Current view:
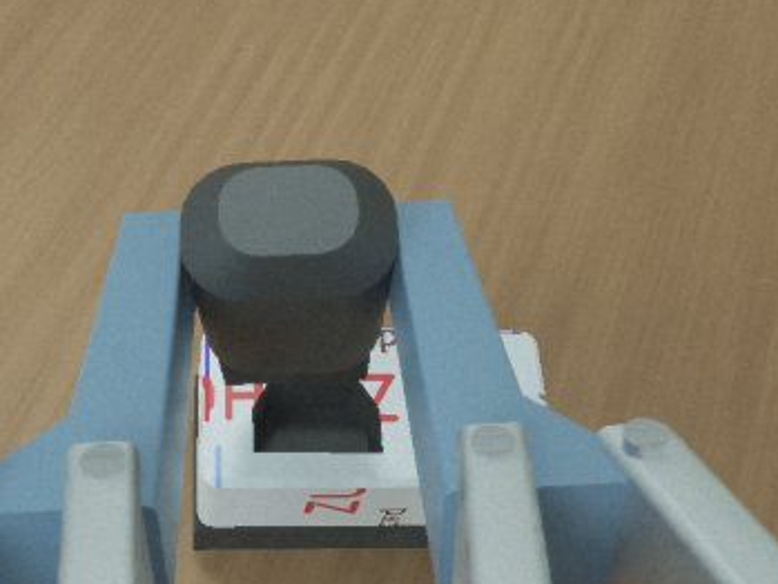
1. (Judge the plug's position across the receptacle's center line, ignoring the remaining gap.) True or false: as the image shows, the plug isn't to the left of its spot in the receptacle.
False

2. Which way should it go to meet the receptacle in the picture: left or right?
Right

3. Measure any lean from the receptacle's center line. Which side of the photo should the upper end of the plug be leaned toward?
The right.

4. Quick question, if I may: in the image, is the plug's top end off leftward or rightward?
It is off 4° leftward.

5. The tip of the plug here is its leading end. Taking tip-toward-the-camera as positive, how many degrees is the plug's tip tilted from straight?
-12 degrees

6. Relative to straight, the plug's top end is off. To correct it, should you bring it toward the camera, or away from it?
away
